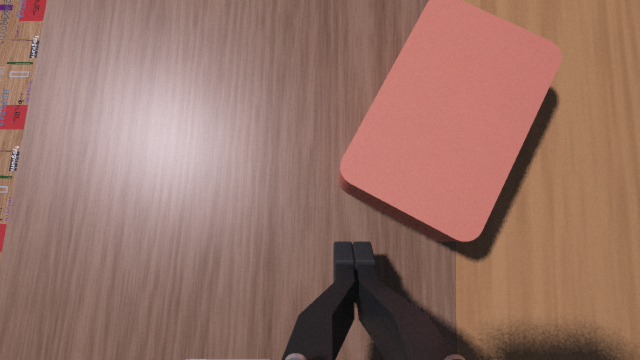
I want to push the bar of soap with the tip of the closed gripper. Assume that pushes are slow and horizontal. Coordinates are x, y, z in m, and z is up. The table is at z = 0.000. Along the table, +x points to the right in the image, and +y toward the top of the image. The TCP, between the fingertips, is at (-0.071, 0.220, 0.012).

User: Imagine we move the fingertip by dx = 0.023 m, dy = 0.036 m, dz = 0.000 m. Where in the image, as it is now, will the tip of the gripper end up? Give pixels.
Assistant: (404, 176)

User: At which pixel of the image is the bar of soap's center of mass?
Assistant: (442, 121)

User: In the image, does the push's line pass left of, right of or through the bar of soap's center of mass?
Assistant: Through it

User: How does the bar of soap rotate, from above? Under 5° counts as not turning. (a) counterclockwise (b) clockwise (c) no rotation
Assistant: c

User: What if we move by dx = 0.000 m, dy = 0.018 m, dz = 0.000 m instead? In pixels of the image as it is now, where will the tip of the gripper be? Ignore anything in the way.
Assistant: (351, 218)

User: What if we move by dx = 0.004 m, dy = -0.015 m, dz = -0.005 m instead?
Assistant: (360, 298)

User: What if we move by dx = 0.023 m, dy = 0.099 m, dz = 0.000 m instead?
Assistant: (398, 42)
